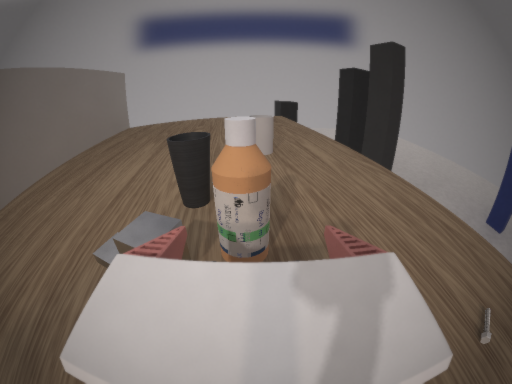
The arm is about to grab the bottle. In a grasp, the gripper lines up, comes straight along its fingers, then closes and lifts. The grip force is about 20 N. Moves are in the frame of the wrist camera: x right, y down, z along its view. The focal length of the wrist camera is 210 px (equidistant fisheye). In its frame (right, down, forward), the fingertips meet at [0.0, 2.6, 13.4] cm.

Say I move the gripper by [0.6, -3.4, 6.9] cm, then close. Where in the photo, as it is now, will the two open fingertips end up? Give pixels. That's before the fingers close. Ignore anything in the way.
[214, 184] and [308, 183]

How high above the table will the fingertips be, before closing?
9.0 cm

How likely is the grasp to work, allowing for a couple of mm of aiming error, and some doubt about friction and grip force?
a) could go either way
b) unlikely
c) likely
a
